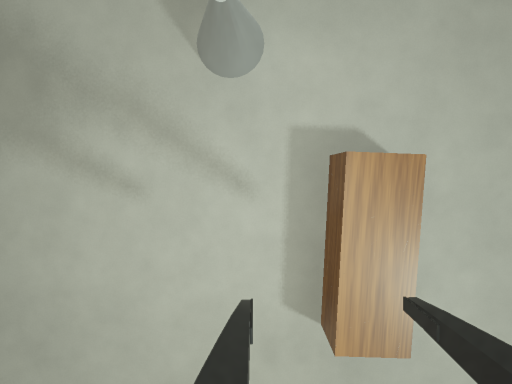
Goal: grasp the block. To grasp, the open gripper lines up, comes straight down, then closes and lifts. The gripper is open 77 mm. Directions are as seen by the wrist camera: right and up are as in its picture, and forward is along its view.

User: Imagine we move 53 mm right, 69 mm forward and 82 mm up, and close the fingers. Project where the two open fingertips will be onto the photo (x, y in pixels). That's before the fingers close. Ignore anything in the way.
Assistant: (323, 161) and (423, 159)

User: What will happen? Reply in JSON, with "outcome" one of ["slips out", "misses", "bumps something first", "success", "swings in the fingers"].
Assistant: {"outcome": "success"}
